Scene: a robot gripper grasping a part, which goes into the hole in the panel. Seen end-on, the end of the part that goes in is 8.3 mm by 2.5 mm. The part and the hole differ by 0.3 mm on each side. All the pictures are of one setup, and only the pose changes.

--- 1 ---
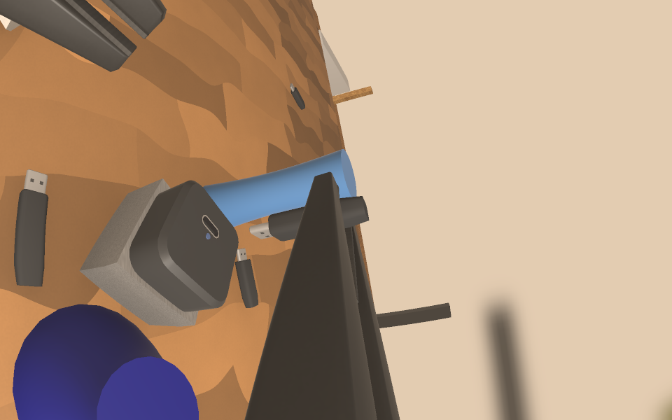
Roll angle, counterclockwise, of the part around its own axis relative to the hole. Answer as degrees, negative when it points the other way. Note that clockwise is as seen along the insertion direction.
+25
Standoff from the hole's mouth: 16.0 mm

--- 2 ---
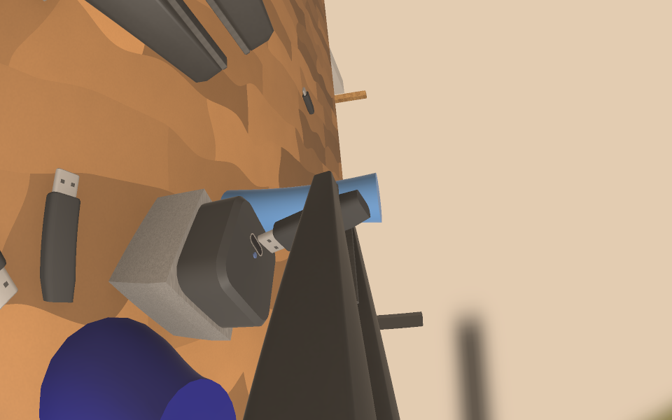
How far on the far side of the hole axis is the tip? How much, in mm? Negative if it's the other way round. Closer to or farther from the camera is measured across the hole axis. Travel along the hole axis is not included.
-1.4
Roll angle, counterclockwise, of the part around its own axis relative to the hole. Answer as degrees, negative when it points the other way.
0
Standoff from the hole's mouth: 3.7 mm

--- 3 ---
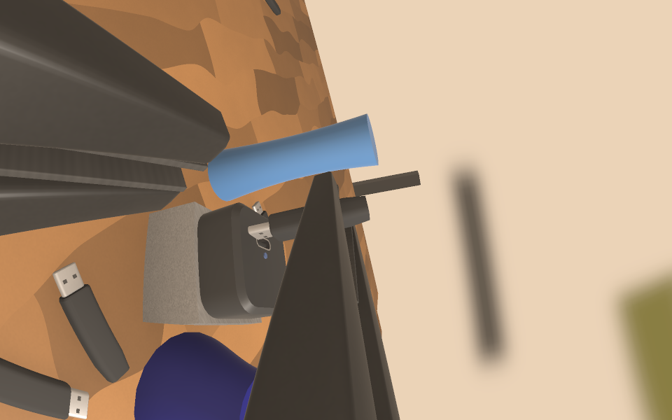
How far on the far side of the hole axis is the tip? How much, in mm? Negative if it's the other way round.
-10.1
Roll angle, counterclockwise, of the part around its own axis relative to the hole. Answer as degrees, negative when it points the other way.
+1
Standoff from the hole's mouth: 2.3 mm

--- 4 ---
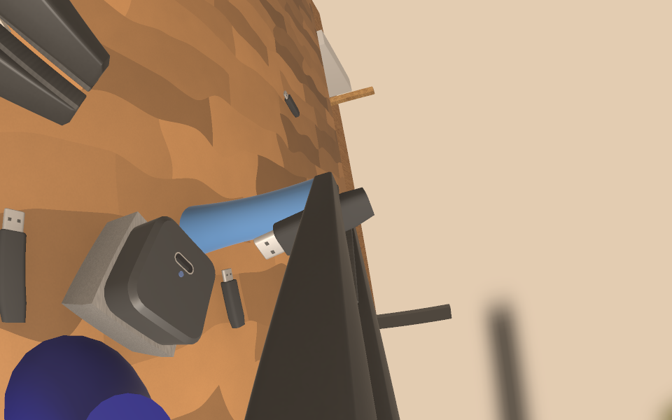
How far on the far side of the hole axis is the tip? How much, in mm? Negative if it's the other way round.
+3.2
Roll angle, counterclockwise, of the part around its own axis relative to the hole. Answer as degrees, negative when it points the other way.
-6
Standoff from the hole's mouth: 28.0 mm

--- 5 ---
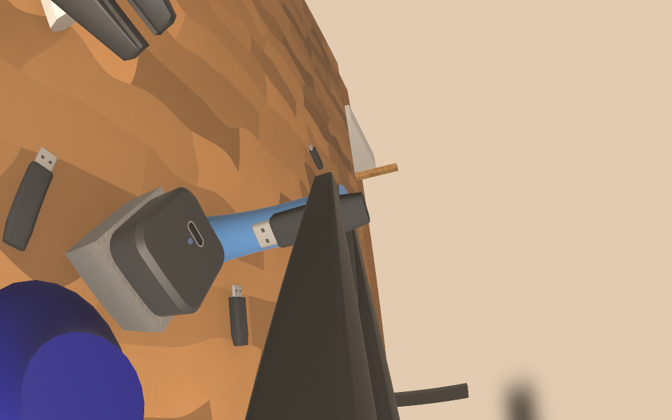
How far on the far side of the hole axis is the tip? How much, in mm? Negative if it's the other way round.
+2.6
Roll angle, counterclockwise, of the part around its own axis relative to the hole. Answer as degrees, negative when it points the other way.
-8
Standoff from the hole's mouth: 21.5 mm

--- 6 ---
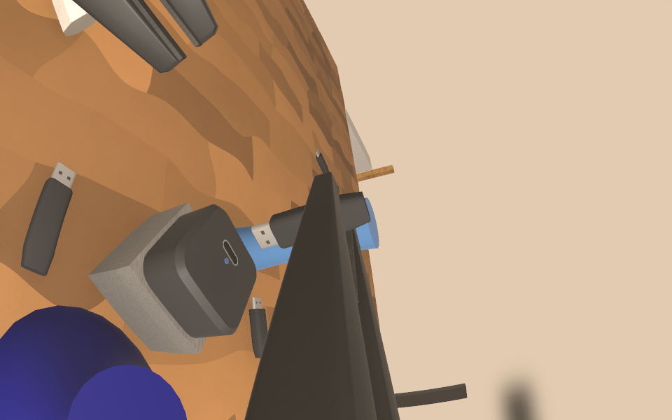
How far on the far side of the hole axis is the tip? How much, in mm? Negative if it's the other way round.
-1.2
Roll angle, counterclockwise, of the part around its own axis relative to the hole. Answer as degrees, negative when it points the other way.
+1
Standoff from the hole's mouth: 11.6 mm

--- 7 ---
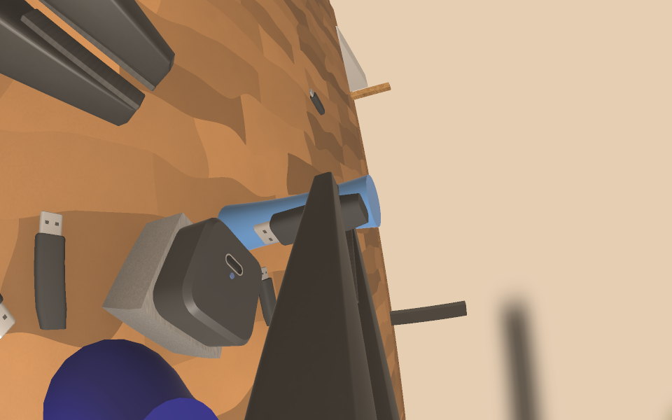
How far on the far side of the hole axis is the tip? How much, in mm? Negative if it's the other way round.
+3.0
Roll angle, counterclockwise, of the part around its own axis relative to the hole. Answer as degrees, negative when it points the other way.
-3
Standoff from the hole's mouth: 10.8 mm
